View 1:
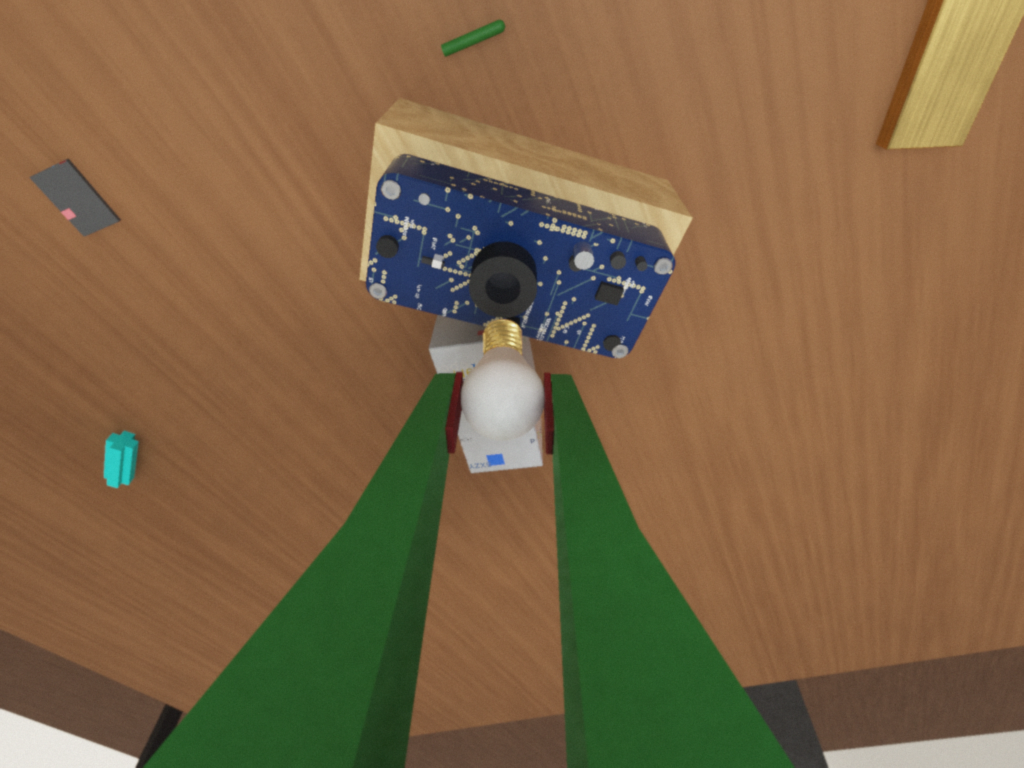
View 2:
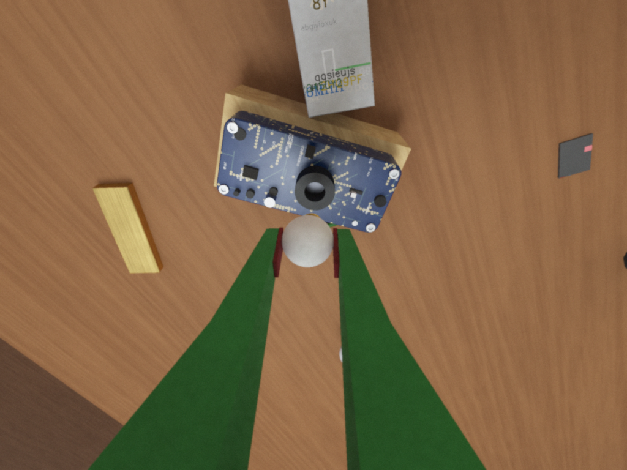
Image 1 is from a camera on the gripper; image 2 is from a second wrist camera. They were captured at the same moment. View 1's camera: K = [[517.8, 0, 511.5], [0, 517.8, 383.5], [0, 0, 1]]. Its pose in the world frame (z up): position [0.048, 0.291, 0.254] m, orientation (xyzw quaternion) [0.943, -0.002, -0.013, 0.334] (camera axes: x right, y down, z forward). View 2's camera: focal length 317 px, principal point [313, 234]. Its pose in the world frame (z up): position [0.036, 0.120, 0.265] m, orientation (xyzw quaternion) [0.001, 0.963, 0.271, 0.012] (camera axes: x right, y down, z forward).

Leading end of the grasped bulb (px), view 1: [502, 332]
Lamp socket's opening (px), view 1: [502, 288]
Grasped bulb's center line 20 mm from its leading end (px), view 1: [502, 381]
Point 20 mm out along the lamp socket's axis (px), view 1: [500, 317]
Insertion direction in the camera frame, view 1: [0.02, -0.63, 0.78]
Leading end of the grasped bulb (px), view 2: [311, 223]
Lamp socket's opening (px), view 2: [314, 192]
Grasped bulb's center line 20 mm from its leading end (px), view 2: [308, 236]
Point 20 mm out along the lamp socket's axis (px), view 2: [314, 206]
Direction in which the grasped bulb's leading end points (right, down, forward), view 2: [0.06, -0.34, 0.94]
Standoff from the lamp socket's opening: 33.8 mm
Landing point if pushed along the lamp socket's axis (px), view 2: [312, 196]
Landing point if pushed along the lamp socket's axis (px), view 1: [506, 280]
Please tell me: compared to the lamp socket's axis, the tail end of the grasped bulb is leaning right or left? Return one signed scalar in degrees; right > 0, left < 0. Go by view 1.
+2.8
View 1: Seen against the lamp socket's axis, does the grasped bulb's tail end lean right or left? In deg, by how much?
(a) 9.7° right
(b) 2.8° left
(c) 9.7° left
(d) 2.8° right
d
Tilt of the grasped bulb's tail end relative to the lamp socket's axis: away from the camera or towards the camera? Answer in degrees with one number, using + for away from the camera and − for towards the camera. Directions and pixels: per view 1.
+11.2
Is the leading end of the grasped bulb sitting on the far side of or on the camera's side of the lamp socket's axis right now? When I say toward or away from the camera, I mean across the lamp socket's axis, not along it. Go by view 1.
Camera's side
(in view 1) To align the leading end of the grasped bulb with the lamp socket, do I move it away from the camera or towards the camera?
Away
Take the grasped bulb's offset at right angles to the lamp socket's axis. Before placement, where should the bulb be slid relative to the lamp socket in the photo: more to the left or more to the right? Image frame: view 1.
It should be slid more to the left.
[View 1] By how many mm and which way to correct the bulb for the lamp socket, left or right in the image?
0.9 mm left
